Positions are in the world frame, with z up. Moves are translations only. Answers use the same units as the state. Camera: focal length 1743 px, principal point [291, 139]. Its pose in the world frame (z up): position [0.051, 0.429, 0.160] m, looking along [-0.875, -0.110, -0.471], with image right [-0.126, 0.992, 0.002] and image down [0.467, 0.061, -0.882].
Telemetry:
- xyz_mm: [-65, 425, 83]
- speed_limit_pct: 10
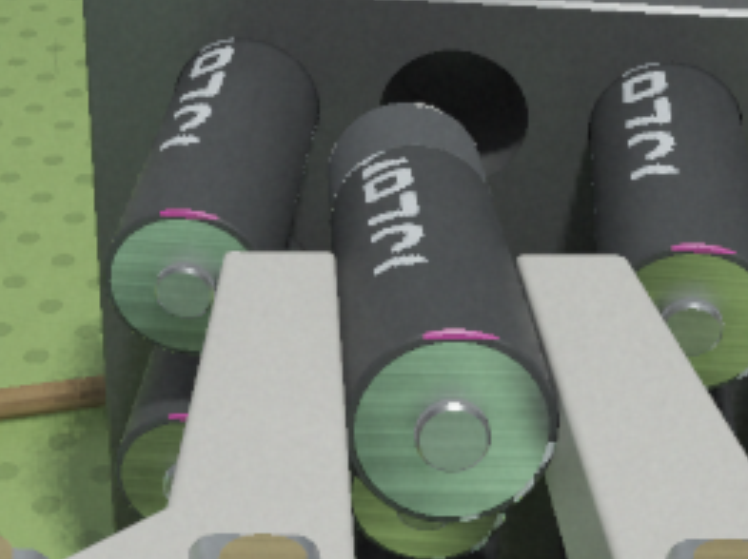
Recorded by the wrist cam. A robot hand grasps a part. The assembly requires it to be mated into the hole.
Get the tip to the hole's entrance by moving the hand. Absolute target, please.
[-77, 429, 83]
